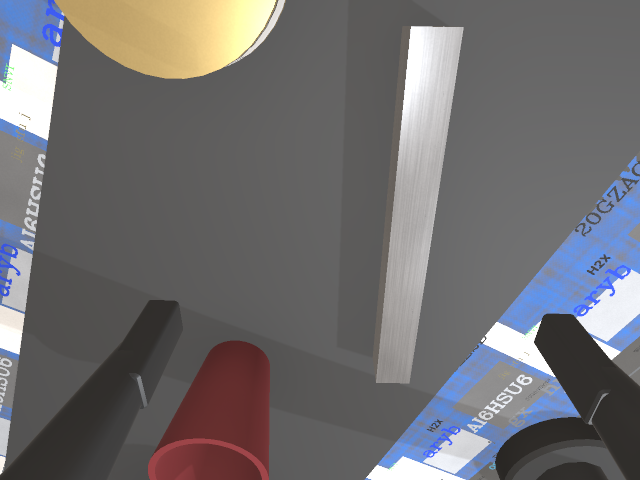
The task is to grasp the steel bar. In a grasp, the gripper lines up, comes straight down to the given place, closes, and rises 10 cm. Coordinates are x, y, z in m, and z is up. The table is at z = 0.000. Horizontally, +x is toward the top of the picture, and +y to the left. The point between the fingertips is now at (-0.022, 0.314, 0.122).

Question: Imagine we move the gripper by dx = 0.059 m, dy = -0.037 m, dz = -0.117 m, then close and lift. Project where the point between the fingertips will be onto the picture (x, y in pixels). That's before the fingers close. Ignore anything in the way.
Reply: (434, 34)

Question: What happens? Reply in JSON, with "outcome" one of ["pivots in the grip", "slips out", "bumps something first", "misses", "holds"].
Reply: {"outcome": "pivots in the grip"}

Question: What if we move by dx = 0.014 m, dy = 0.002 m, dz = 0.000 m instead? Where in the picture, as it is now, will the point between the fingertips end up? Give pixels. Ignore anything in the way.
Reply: (353, 271)

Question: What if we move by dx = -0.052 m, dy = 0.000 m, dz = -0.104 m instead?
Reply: (341, 270)
